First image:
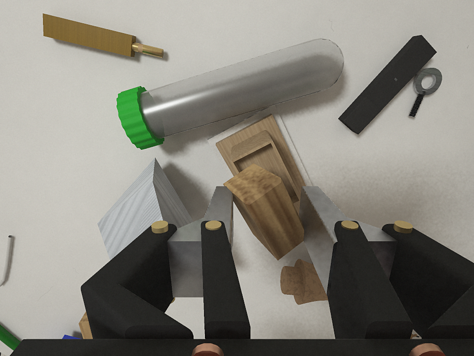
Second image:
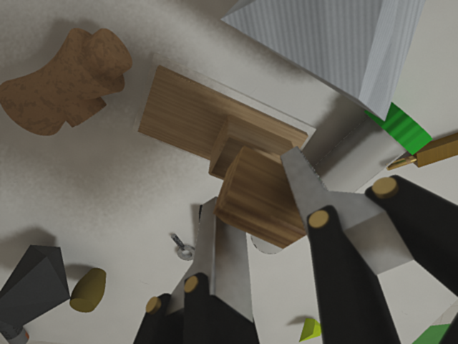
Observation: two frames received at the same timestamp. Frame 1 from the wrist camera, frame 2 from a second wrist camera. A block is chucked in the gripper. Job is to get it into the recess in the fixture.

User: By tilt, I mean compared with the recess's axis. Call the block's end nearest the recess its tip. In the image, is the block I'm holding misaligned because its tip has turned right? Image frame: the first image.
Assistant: No
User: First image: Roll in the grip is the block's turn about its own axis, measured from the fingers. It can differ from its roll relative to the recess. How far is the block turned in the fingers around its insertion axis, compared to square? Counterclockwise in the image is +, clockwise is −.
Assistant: 29°
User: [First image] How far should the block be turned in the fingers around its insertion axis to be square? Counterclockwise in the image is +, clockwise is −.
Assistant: -29°
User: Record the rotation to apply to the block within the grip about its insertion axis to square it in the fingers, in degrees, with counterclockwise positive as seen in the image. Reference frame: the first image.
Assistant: -29°
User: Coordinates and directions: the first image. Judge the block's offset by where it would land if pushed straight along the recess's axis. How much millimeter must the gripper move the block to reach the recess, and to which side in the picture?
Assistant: 9 mm to the right
